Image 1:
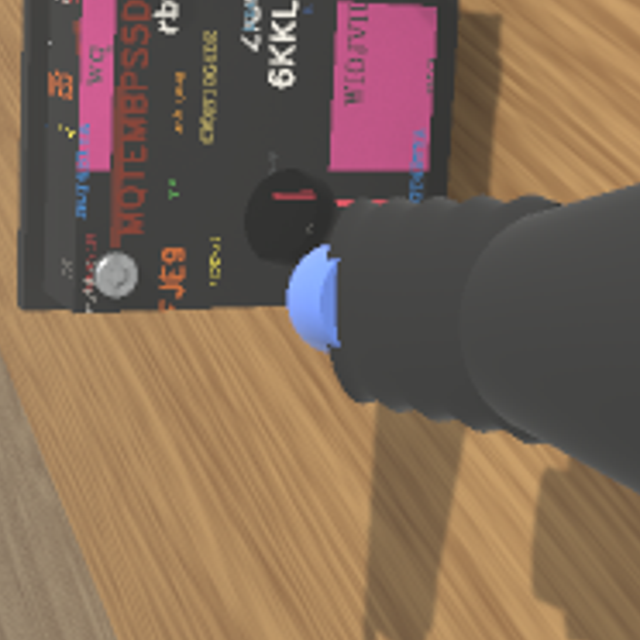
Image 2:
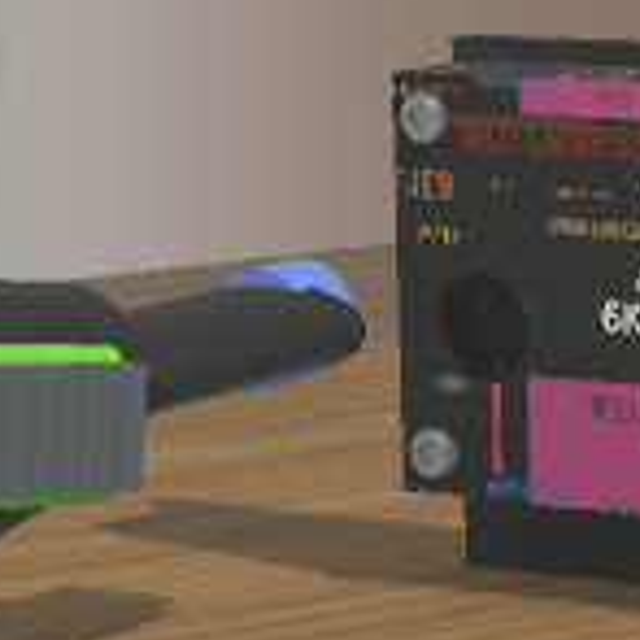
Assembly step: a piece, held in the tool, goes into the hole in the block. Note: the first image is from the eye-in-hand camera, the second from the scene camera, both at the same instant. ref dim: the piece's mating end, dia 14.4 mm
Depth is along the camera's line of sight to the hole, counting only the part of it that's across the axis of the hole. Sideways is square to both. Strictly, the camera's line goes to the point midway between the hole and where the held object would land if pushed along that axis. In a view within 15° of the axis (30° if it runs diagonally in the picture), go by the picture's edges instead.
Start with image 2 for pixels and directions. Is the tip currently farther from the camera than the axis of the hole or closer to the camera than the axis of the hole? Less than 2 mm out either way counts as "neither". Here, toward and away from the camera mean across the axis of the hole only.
farther
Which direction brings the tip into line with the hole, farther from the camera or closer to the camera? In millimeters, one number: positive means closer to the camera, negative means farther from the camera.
5
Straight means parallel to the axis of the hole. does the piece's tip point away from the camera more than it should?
yes
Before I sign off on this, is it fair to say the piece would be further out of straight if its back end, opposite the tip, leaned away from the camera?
No
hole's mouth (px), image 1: (292, 219)
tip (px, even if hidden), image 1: (336, 298)
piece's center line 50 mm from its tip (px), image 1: (538, 320)
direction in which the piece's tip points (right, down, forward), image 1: [-0.43, -0.02, 0.90]
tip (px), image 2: (306, 317)
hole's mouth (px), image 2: (479, 328)
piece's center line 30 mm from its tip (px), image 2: (176, 351)
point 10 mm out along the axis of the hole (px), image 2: (431, 339)
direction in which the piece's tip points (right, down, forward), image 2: [0.40, -0.08, 0.91]
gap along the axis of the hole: 26 mm
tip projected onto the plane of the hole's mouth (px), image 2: (438, 289)
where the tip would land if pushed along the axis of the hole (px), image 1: (260, 262)
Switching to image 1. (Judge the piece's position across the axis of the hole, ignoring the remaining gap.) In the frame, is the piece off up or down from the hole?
down
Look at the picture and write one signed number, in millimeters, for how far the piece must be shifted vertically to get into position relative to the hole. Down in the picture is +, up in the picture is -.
-8 mm
